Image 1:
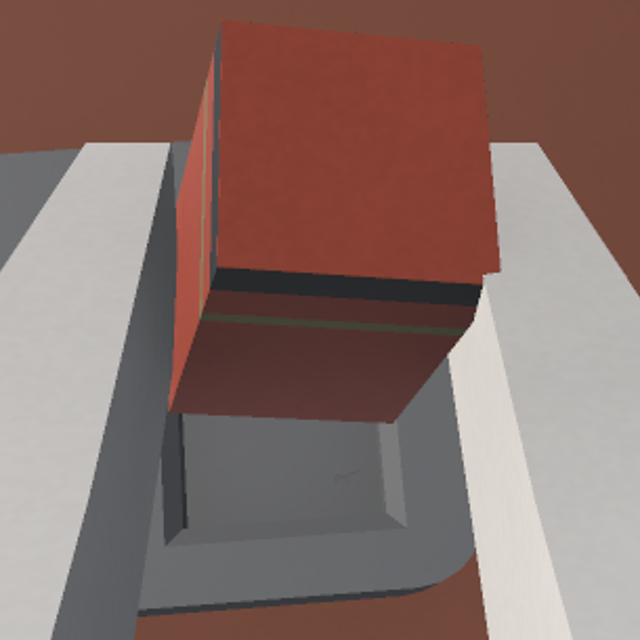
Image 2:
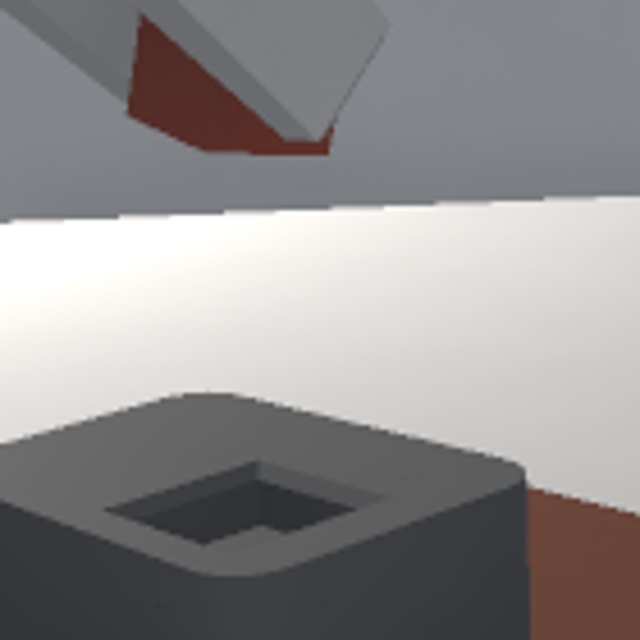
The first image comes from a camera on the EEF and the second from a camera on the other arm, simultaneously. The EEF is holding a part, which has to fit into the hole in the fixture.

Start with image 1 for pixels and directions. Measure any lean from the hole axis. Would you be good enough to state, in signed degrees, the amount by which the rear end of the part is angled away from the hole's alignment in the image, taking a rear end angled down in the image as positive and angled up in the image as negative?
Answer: -9.1°
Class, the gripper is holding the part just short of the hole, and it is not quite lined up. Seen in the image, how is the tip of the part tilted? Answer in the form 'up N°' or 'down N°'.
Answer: down 9.1°
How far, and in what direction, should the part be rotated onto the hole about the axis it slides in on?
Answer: 4.3 degrees counterclockwise
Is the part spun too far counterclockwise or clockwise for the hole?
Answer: Clockwise
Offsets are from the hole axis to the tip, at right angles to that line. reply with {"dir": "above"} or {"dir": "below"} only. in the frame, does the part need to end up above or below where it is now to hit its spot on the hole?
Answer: {"dir": "below"}
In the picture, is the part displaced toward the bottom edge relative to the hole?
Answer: No
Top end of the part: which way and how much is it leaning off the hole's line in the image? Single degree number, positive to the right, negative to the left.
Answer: 11.0°
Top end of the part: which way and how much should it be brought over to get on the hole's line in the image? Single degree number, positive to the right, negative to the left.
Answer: -11.0°
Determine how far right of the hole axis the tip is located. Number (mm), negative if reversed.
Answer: 1
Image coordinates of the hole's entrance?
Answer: x=277, y=416
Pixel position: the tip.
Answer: x=281, y=312
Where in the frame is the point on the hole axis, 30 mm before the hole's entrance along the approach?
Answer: x=271, y=365
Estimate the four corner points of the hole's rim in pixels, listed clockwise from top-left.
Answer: x=172, y=324, x=369, y=310, x=387, y=511, x=181, y=527
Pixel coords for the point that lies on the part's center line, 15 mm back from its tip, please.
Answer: x=317, y=235
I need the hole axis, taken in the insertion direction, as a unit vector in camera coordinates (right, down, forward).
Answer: [0.00, 0.33, 0.95]
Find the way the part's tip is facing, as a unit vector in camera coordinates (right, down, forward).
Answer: [-0.19, 0.46, 0.86]
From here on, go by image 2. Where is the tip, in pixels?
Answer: x=226, y=135
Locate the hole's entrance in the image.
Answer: x=244, y=503
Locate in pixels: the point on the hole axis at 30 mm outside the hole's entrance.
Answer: x=226, y=279
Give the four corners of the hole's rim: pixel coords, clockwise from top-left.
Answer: x=122, y=509, x=256, y=466, x=370, y=498, x=231, y=546
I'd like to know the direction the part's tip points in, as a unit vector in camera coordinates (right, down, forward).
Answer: [-0.15, 0.90, 0.40]
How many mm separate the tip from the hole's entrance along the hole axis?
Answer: 48 mm
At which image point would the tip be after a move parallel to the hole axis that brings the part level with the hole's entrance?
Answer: x=255, y=504
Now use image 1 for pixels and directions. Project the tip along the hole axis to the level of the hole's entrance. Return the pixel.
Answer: x=288, y=408
